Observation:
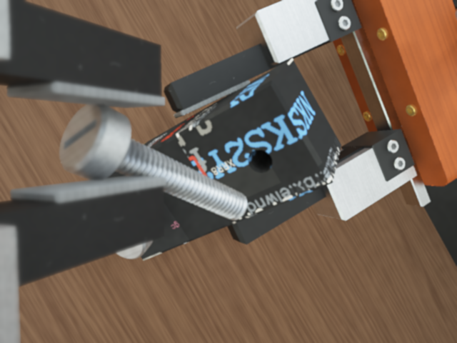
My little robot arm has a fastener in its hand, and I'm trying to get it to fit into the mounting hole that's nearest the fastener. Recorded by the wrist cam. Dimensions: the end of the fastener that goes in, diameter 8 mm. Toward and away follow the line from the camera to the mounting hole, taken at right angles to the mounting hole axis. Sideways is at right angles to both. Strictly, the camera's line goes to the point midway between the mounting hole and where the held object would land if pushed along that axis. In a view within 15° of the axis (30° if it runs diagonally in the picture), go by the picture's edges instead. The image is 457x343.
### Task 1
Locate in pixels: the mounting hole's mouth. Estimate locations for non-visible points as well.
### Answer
[260, 161]
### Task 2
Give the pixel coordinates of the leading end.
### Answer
[236, 206]
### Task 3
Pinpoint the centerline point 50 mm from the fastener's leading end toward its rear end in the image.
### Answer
[83, 136]
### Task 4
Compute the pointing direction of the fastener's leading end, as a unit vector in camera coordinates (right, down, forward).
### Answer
[0.62, 0.35, 0.70]
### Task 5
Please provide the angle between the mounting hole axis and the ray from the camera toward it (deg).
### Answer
27.7°
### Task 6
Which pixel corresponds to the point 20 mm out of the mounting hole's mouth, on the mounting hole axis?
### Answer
[243, 188]
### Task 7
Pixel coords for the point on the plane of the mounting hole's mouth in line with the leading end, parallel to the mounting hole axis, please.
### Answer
[260, 165]
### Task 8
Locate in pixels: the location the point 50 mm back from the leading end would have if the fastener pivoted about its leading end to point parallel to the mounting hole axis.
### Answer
[157, 341]
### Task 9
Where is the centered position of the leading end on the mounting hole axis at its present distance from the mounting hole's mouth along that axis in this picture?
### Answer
[235, 201]
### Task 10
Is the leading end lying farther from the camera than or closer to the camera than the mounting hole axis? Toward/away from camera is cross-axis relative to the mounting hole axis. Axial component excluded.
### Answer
farther
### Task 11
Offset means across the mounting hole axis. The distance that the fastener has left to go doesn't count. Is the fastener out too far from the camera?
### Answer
Yes
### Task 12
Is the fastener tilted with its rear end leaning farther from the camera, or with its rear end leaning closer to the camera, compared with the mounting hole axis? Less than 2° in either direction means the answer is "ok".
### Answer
closer
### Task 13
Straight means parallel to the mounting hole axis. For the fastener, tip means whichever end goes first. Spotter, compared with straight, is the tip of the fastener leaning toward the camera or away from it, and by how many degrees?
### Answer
Away from the camera, 28.4°
